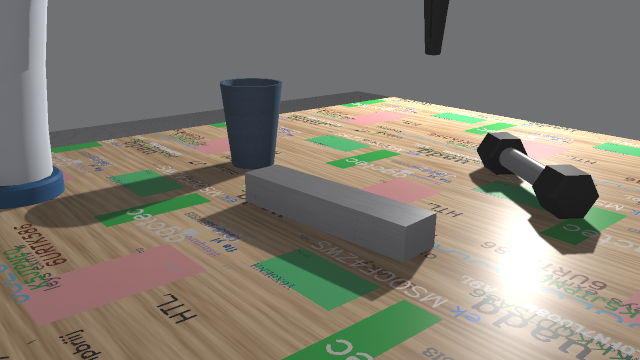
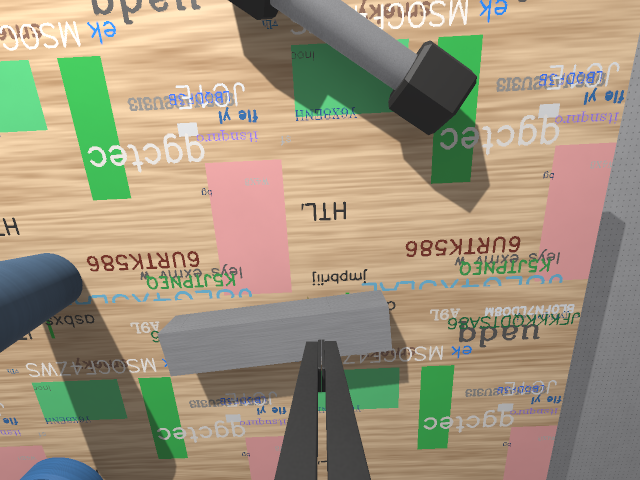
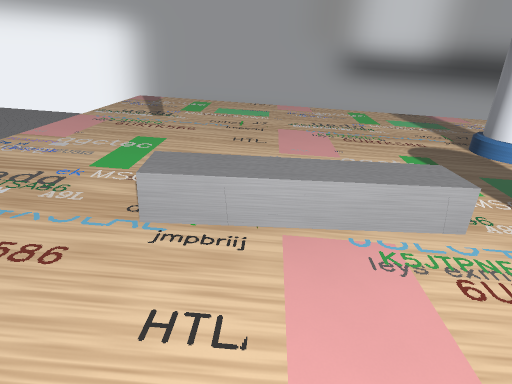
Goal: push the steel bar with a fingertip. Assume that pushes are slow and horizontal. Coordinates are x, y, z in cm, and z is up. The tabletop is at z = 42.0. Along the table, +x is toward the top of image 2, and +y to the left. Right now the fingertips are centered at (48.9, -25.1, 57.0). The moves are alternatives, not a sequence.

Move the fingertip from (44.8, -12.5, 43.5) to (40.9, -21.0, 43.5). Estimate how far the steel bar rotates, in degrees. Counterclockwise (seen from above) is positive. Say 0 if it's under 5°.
9

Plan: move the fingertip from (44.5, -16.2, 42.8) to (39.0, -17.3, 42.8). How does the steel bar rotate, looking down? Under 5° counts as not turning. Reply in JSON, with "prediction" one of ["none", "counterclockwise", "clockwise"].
{"prediction": "counterclockwise"}

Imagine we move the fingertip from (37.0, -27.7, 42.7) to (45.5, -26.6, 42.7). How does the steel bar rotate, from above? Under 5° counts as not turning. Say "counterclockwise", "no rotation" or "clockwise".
counterclockwise

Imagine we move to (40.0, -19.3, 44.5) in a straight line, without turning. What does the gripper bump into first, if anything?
The steel bar

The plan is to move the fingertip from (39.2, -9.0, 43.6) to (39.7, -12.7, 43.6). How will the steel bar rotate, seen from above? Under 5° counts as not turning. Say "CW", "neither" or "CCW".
neither
